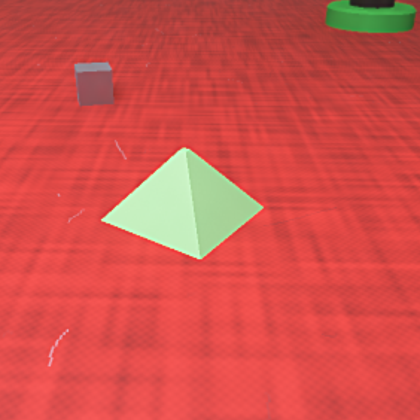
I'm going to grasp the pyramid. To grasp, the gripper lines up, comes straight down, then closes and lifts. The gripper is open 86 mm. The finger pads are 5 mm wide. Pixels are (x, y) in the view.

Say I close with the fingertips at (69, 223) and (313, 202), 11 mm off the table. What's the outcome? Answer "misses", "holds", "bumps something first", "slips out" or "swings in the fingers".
slips out
